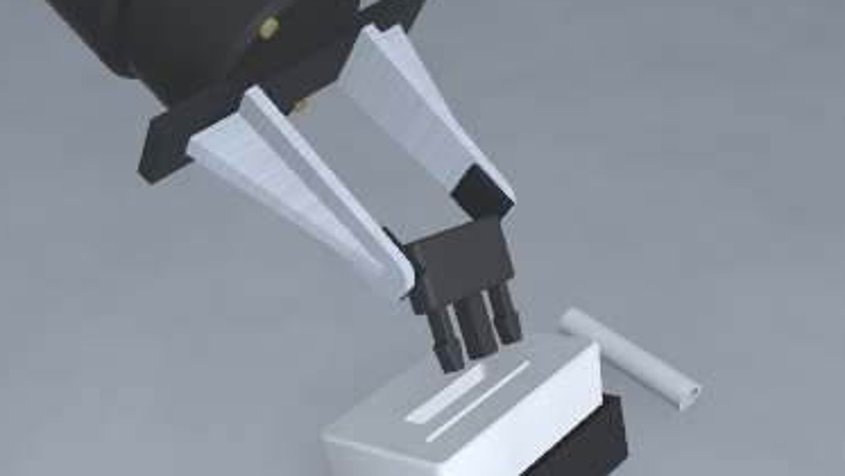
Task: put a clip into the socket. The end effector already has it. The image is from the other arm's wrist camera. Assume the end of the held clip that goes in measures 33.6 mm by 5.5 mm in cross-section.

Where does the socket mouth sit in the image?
(452, 392)

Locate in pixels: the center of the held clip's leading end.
(484, 356)

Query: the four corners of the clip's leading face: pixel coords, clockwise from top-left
(443, 374), (508, 342), (523, 339), (458, 371)

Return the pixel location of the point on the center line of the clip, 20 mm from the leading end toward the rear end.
(464, 288)

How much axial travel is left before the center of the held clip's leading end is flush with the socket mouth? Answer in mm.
4.2 mm

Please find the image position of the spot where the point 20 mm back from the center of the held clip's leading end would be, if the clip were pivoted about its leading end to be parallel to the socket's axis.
(475, 289)

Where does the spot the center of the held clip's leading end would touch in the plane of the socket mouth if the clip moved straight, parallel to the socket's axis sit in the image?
(486, 369)

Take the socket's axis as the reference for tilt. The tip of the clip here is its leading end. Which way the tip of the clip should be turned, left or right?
It should be turned to the left.

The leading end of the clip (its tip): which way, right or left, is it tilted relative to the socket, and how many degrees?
Right, 8°

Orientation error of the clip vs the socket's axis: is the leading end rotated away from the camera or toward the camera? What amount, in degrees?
18° toward

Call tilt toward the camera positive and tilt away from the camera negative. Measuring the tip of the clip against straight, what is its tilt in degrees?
+18°

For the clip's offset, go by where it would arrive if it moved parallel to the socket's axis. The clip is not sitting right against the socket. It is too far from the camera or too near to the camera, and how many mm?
Too far from the camera, by 10.7 mm.

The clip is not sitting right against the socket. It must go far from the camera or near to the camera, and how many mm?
Near to the camera, by 10.7 mm.

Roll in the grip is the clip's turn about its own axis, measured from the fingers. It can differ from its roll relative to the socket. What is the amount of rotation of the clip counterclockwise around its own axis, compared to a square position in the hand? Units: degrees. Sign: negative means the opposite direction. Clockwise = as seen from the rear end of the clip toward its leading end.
3
